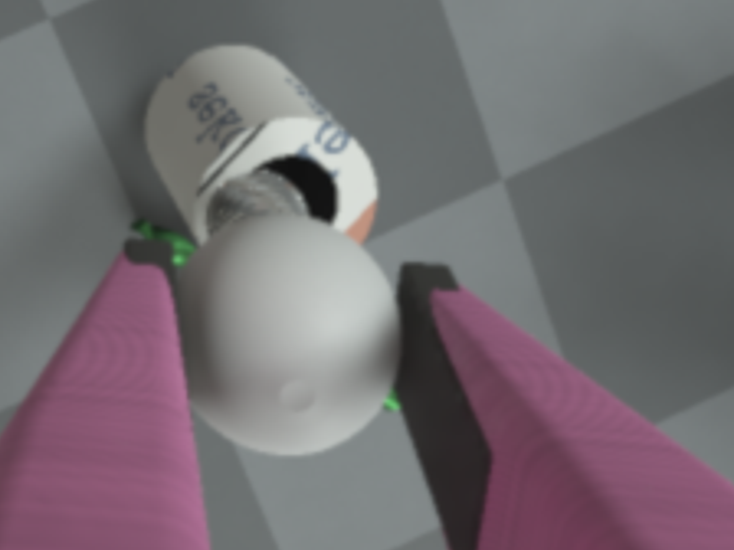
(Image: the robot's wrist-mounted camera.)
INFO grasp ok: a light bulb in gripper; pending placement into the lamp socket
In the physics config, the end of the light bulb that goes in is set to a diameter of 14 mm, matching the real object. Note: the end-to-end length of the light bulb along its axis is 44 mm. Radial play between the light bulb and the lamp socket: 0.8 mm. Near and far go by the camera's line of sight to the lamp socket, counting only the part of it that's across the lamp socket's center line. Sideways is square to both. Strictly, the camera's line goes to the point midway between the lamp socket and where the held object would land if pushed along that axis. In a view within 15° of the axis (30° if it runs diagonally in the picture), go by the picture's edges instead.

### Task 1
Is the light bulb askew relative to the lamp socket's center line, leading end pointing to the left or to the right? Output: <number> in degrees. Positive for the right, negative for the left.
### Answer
9
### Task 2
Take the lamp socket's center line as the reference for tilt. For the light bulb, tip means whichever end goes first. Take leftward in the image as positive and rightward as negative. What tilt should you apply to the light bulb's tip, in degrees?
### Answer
9°
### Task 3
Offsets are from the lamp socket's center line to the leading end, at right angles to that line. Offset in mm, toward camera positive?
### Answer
2.9 mm
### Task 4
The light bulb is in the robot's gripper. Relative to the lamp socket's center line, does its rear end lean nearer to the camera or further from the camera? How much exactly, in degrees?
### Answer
nearer, 7 degrees
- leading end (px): [255, 215]
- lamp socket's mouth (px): [286, 206]
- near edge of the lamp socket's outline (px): [257, 165]
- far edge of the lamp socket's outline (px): [314, 246]
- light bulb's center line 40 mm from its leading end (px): [293, 377]
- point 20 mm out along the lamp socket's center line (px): [337, 275]
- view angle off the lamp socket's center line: 31 degrees
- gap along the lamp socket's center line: 2.3 mm
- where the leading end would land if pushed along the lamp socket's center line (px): [250, 208]
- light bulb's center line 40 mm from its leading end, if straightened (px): [363, 377]
